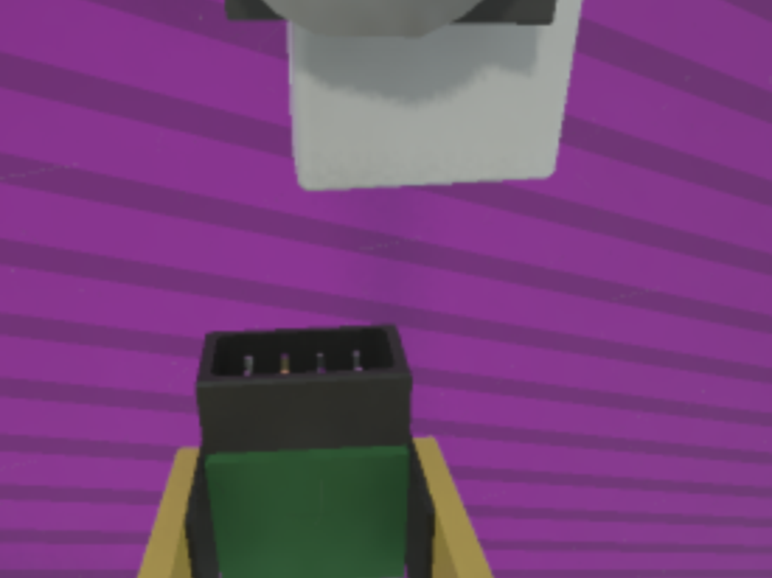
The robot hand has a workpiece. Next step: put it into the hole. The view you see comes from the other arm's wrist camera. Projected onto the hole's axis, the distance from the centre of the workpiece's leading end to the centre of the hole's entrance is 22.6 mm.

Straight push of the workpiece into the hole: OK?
Not yet. Swing the workpiece's tail end 5 degrees to the far side, pivoting on its leading end. Turn it 2 degrees clockwise, as seen from its tail end. Shift the workpiece 11 mm left and 14 mm to the far side. Then push it straight in.
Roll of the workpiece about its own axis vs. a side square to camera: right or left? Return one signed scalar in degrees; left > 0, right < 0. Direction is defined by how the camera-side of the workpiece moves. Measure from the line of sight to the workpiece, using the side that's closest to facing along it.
-11
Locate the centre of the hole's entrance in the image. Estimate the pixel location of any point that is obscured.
[302, 351]
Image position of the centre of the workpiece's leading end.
[416, 163]
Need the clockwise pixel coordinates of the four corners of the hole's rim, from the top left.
[217, 335], [385, 327], [396, 368], [209, 376]
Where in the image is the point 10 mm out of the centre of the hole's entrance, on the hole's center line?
[298, 263]
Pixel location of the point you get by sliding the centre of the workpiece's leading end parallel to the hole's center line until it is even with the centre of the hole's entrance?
[407, 409]
